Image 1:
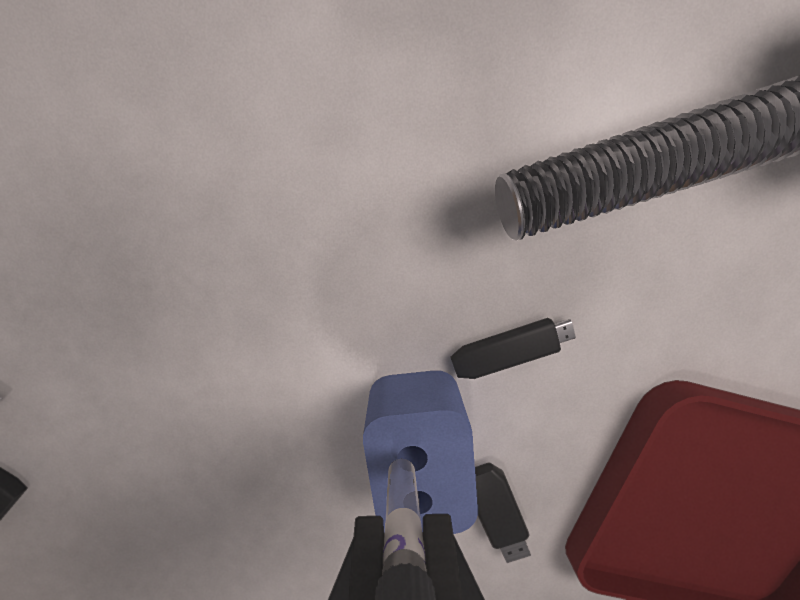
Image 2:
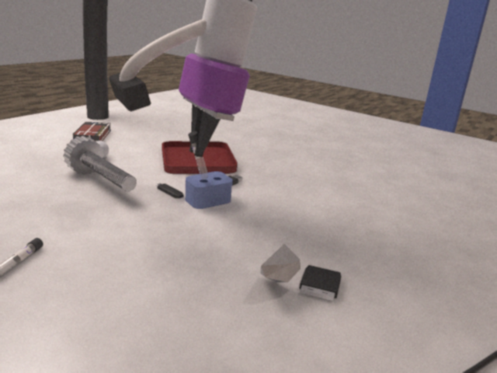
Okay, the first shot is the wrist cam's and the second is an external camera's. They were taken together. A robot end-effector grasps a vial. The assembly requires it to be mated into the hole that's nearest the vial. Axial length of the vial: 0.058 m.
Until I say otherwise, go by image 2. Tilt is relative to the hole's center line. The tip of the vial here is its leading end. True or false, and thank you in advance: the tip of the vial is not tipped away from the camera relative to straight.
False

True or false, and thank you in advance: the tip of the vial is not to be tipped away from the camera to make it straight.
True

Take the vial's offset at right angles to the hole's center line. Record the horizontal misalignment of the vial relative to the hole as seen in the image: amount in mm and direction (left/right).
1.2 mm right

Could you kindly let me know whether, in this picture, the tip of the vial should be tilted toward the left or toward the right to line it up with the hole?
The tip should be tilted toward the left.

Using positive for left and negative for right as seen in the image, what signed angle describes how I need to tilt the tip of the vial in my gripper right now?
16°

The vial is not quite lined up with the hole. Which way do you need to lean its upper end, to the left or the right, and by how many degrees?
To the right, 16°

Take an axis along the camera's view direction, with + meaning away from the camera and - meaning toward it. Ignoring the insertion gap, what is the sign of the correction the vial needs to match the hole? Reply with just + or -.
+

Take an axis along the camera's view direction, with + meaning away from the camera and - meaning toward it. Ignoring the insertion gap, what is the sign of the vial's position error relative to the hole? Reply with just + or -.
-

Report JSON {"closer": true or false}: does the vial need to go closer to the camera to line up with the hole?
{"closer": false}
